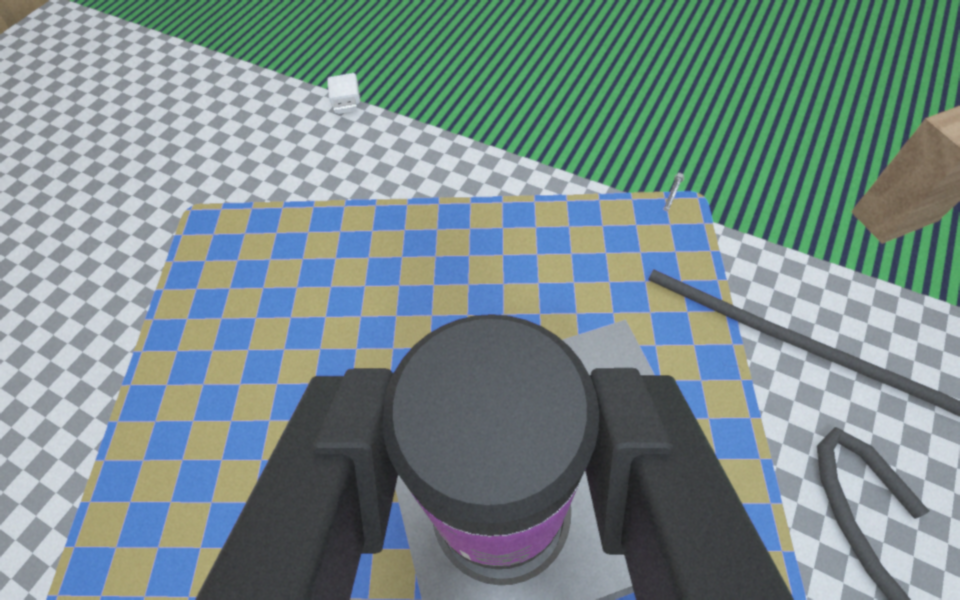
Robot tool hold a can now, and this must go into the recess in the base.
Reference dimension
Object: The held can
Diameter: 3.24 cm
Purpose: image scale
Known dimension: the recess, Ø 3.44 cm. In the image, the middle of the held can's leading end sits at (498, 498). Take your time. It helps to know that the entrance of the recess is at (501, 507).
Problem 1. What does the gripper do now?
It's lined up and straight, so push it straight in.
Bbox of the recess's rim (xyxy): [438, 444, 565, 577]
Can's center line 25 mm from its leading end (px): (496, 473)
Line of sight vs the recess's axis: 10.5 degrees
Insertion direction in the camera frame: [0.05, 0.51, 0.86]
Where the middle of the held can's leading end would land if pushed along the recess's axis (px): (500, 509)
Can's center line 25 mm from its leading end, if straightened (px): (496, 473)
